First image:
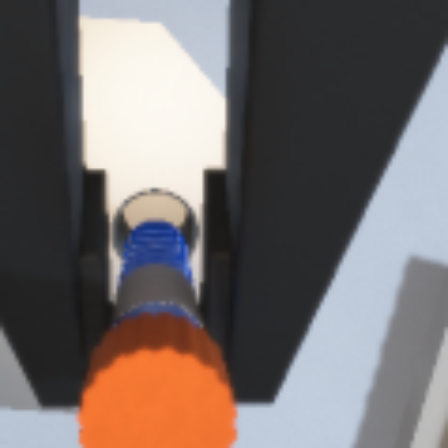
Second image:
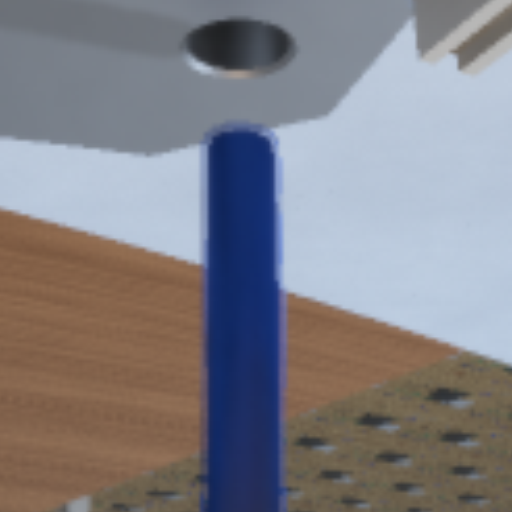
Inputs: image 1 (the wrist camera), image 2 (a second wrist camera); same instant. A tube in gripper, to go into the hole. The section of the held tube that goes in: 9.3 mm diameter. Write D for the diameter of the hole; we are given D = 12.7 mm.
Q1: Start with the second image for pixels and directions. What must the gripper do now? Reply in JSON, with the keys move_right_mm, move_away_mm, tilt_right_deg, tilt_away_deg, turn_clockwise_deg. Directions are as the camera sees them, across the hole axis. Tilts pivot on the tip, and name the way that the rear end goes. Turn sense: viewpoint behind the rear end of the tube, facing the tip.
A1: {"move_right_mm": 0.2, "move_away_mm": -1.1, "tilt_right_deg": 0, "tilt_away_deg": 0, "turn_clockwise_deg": 0}
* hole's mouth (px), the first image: [155, 232]
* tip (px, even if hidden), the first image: [155, 248]
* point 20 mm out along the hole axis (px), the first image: [155, 247]
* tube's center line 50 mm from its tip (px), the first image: [156, 305]
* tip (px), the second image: [240, 138]
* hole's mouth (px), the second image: [238, 49]
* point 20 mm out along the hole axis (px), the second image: [243, 197]
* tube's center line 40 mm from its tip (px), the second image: [243, 466]
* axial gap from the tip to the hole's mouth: 11.7 mm
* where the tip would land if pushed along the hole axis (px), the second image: [236, 54]
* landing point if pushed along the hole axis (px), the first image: [155, 239]
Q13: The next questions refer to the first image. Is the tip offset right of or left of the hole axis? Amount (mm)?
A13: 0.0 mm
